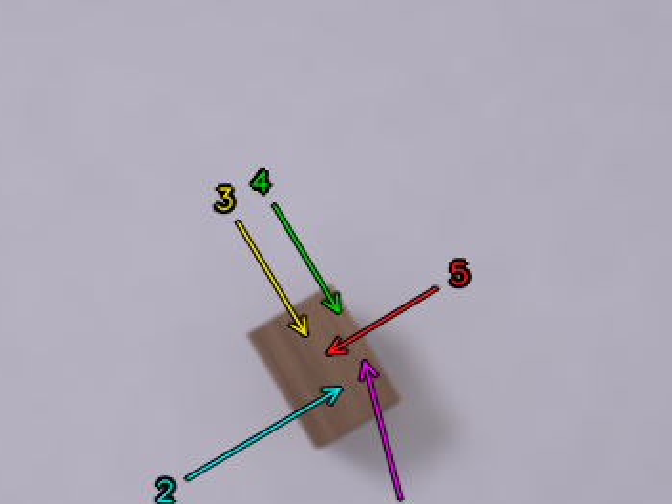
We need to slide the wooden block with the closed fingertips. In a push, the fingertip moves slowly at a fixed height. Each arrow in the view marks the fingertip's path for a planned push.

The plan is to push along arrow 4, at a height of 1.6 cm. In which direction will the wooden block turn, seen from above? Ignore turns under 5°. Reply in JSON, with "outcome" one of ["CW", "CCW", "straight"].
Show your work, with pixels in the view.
The push goes from (274, 205) to (338, 311).
In the view, it goes mostly down.
The center of mass is at (327, 371).
The push's line passes right of the center of mass.
Pushing down, right of the center of mass, turns it clockwise.
Answer: {"outcome": "CW"}
